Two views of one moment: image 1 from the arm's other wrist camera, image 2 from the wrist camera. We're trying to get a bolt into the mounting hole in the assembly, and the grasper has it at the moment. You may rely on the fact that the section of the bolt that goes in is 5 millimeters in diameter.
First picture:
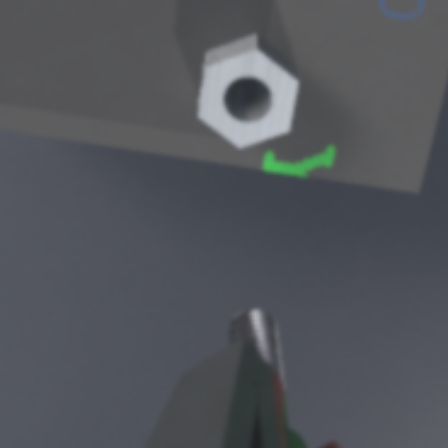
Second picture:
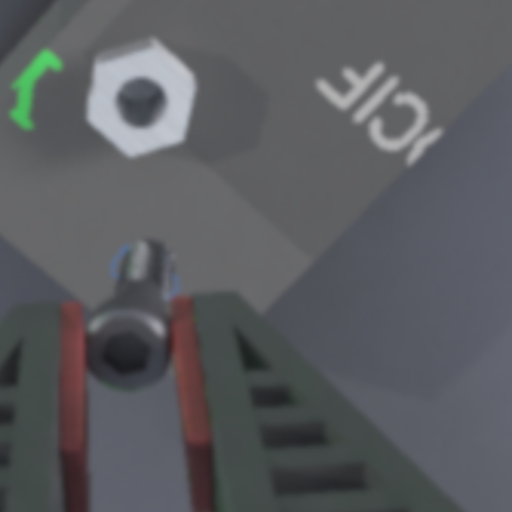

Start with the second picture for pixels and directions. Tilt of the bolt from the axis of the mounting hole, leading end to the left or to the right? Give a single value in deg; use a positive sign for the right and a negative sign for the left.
7
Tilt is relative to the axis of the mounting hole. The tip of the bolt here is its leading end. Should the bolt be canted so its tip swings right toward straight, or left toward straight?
Left
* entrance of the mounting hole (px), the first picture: (247, 99)
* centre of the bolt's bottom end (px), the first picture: (252, 327)
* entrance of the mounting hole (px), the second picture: (141, 103)
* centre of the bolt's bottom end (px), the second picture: (149, 261)
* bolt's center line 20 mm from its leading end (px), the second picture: (129, 342)
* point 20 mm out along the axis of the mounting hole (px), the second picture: (147, 152)
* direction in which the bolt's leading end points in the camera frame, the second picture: [0.03, -0.48, 0.87]
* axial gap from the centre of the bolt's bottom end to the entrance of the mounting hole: 53.6 mm
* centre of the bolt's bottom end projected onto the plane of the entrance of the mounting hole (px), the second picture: (132, 106)
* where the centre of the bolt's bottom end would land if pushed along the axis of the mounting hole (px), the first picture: (255, 104)
